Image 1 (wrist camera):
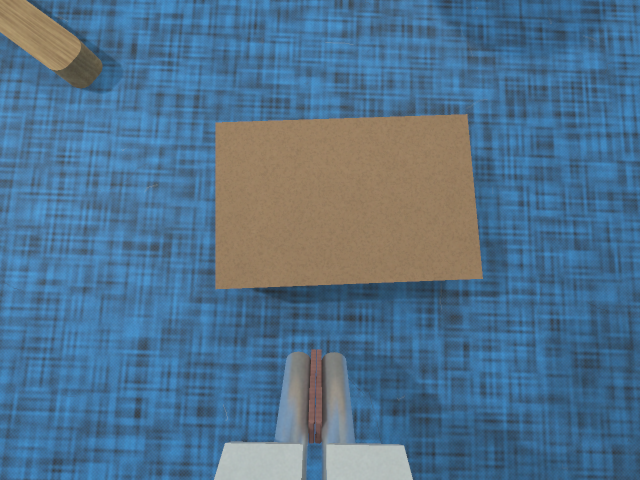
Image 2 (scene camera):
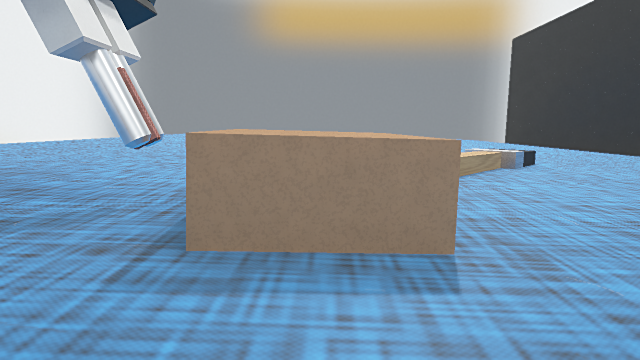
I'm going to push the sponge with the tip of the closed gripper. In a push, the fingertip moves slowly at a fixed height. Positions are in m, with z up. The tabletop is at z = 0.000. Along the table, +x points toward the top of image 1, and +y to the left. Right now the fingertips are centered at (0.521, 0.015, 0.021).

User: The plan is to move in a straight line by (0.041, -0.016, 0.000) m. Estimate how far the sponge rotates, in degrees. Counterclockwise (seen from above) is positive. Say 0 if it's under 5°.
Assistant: 6

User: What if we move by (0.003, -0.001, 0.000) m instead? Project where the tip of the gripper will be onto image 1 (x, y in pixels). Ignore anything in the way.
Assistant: (318, 349)
